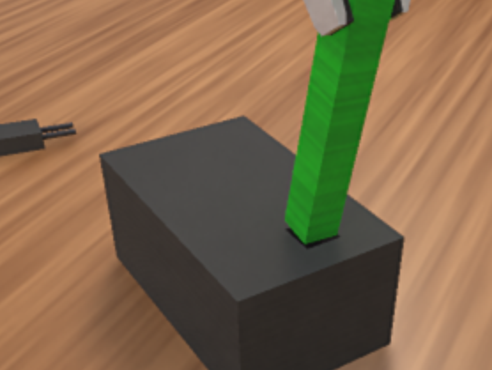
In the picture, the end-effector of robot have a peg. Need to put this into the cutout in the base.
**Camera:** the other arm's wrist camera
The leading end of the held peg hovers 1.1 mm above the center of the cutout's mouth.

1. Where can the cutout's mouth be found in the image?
(312, 233)

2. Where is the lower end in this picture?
(310, 227)

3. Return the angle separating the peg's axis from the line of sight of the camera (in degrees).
52°

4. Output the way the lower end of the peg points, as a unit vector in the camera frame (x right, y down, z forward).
[-0.16, 0.69, 0.70]

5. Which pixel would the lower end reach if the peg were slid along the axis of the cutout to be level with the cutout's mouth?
(310, 231)

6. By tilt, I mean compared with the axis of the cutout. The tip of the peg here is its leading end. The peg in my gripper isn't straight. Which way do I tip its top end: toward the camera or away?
Away from the camera.

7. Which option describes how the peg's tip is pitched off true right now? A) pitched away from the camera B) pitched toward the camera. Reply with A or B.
A

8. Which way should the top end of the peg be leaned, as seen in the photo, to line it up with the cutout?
Left

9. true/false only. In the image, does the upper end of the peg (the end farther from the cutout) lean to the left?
false

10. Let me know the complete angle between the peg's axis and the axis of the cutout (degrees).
9°
